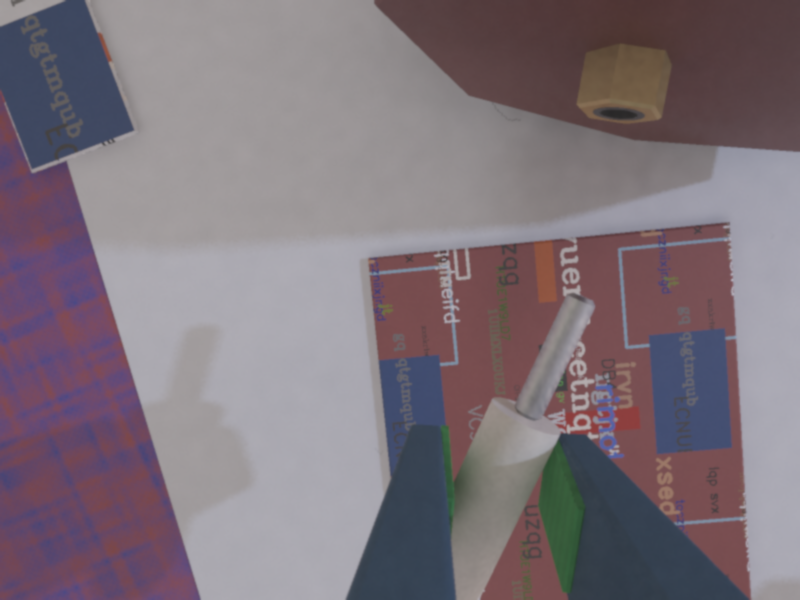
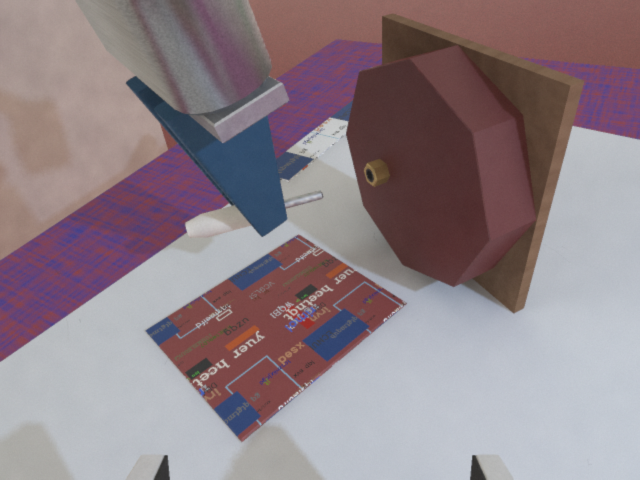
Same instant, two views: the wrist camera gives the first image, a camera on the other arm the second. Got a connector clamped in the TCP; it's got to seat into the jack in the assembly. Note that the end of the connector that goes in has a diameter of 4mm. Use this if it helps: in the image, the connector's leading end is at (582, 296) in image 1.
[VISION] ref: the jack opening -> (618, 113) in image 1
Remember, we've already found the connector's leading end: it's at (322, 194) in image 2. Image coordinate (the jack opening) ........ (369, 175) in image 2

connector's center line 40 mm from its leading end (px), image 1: (461, 550)
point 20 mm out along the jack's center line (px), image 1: (589, 267)
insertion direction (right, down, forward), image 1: [0.16, -0.98, -0.08]
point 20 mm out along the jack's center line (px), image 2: (330, 189)
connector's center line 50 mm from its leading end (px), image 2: (207, 224)
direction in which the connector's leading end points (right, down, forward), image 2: [0.96, -0.27, 0.10]
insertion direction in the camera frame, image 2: [0.88, -0.35, 0.32]
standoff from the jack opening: 24.0 mm
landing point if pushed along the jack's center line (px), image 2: (369, 176)
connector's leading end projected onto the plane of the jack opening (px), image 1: (616, 114)
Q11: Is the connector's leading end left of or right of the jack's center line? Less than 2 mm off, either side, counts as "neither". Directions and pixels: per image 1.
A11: neither
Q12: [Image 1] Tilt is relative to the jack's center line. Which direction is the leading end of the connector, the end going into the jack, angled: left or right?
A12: right
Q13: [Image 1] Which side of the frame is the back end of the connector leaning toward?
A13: Left
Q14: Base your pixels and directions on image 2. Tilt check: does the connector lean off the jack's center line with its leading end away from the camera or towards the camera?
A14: towards
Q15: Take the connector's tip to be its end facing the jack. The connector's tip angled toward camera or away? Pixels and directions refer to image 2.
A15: toward
